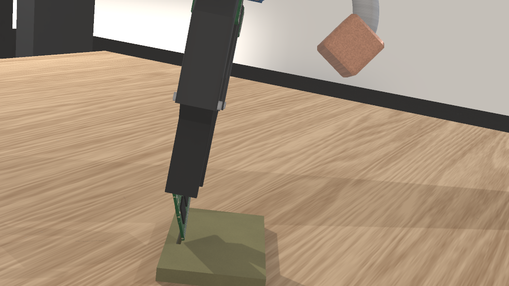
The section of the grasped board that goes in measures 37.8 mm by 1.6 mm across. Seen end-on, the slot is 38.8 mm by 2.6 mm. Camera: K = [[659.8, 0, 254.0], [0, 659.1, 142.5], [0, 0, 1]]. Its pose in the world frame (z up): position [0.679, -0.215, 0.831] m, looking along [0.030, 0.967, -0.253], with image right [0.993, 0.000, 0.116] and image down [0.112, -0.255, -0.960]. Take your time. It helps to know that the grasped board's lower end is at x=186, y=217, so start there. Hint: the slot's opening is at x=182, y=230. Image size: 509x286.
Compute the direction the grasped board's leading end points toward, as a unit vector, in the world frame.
[0.18, 0.40, -0.90]

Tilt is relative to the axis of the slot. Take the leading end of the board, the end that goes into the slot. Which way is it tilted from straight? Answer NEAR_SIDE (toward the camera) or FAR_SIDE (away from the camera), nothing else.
FAR_SIDE

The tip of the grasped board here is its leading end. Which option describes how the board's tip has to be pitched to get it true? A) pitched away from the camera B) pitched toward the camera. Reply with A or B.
B

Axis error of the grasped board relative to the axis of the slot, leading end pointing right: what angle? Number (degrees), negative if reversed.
12

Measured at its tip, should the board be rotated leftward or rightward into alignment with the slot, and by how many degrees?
Leftward, 12°

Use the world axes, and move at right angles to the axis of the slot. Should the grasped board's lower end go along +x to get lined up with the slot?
no

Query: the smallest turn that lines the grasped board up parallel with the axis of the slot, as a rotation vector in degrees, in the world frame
[-24, 10, 0]

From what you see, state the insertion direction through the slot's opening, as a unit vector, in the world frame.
[0.00, 0.00, -1.00]

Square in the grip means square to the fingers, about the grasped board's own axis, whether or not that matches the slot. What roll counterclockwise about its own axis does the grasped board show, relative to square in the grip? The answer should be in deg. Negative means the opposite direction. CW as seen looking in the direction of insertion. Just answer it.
-5
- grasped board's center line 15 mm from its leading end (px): x=183, y=198
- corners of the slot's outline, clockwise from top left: x=183, y=218, x=187, y=219, x=180, y=244, x=175, y=243
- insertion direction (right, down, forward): [-0.12, 0.96, 0.25]
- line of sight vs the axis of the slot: 67°
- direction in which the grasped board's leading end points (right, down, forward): [0.07, 0.78, 0.62]
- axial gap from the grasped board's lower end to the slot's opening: 8 mm
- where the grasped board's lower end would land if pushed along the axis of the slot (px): x=185, y=230
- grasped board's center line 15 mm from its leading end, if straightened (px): x=189, y=193
